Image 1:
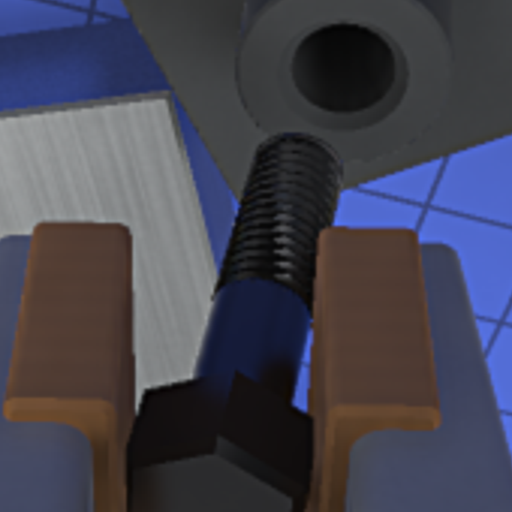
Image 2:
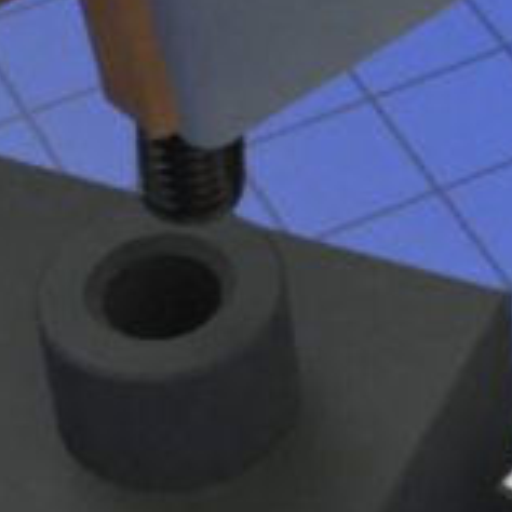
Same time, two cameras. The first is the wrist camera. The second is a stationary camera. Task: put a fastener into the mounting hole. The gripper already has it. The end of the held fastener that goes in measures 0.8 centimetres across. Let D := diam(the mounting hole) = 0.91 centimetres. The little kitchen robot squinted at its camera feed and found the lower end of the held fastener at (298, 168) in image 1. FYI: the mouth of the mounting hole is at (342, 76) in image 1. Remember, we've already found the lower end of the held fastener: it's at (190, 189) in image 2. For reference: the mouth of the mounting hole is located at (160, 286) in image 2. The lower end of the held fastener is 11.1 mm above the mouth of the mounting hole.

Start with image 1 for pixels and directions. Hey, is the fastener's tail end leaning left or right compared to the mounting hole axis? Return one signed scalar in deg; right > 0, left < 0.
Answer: -5

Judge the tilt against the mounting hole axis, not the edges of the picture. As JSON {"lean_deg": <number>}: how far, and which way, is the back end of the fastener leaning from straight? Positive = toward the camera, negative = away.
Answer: {"lean_deg": -3}

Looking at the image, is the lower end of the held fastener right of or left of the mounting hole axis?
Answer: left

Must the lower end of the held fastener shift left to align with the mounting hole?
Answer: no

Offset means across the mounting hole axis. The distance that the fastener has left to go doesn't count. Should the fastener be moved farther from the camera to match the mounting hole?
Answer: No

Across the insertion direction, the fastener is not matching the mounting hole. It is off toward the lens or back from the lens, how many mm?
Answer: Back from the lens, 2.1 mm.
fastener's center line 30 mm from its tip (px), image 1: (231, 430)
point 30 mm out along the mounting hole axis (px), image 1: (325, 300)
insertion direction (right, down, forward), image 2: [-0.01, 0.74, 0.67]
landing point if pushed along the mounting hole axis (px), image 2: (206, 294)
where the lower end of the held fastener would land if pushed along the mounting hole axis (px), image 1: (306, 94)

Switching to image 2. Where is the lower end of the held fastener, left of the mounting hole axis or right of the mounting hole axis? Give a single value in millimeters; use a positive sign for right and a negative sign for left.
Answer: 3.3

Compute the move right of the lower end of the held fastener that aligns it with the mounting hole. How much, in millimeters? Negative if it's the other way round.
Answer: -3.3
